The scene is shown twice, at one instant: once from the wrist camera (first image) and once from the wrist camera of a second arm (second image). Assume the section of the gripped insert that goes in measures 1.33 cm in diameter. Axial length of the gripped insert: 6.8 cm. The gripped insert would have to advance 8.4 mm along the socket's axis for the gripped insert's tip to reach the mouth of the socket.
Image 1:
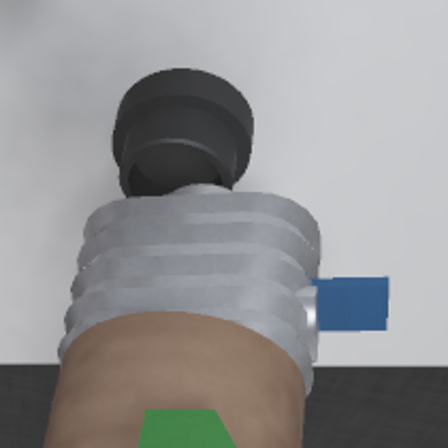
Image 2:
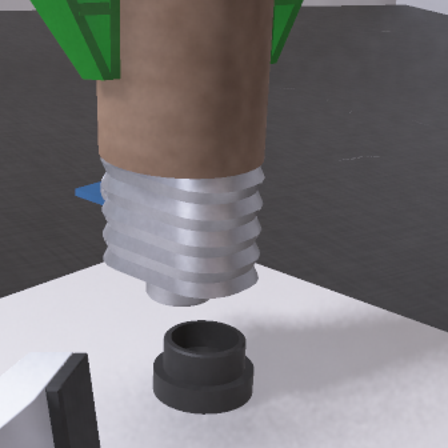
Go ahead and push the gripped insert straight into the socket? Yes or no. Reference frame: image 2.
No. Shift the gripped insert 5 mm right and 2 mm towards the camera. Then slide it straight in.
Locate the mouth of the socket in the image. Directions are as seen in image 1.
[175, 184]
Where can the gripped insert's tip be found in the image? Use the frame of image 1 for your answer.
[204, 218]
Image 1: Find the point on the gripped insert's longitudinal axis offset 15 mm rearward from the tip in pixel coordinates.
[192, 304]
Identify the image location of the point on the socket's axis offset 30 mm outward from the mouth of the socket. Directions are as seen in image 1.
[147, 355]
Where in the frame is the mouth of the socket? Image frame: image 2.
[205, 337]
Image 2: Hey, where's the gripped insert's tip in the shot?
[179, 293]
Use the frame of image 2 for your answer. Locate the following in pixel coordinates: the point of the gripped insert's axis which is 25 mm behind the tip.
[182, 168]
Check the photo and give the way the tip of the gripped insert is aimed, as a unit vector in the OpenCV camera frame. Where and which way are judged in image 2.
[-0.08, 0.86, 0.50]
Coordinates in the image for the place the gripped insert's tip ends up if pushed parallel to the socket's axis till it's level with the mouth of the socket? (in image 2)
[178, 331]
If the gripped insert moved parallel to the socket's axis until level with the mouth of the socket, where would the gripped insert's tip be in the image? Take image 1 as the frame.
[211, 172]
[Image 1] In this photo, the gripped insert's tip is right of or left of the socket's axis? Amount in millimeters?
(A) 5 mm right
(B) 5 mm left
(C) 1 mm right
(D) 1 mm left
A
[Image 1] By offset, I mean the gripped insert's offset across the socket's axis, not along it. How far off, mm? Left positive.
-5 mm
